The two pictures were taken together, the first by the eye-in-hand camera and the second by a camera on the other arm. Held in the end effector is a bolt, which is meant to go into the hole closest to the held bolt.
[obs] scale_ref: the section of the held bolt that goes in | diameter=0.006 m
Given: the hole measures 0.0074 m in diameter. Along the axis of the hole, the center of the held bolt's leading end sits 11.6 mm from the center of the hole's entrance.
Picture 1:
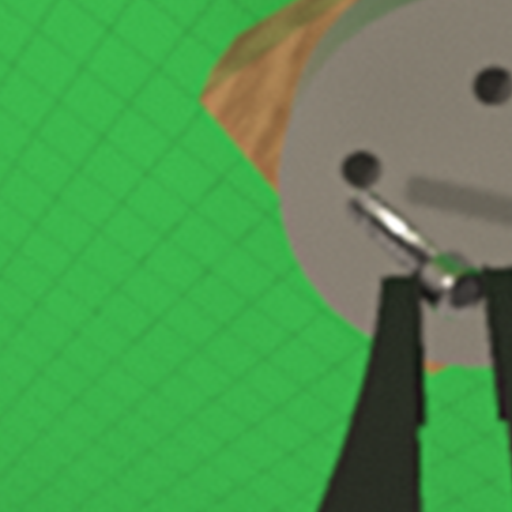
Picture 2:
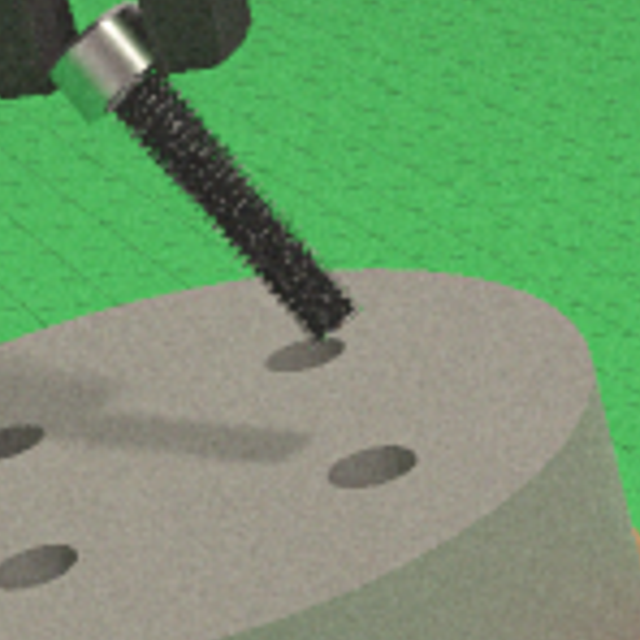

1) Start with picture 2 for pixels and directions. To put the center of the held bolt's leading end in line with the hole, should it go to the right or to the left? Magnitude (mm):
0 mm
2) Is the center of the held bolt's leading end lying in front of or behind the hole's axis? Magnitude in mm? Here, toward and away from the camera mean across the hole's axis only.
1 mm behind
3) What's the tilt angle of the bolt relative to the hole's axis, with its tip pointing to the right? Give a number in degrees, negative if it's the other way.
+26
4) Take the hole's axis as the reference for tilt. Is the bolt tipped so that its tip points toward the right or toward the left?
Its tip points toward the right.
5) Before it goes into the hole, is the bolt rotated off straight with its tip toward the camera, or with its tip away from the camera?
It's rotated with its tip toward the camera.
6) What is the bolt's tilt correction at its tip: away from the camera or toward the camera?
The tip needs 20° away from the camera.
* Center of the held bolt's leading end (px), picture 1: x=360, y=203
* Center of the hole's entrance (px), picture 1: x=361, y=169
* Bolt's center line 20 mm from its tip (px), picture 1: x=425, y=261
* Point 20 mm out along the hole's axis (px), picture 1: x=358, y=223
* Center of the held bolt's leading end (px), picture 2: x=339, y=329
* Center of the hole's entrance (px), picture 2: x=372, y=467
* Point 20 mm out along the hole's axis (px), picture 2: x=310, y=233
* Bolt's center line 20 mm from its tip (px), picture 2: x=173, y=134
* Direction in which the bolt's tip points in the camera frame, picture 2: [0.64, 0.76, -0.16]
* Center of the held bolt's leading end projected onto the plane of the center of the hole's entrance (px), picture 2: x=374, y=462
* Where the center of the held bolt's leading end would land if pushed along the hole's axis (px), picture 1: x=361, y=173
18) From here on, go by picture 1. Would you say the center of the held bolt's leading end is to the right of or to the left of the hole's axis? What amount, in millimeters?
0 mm
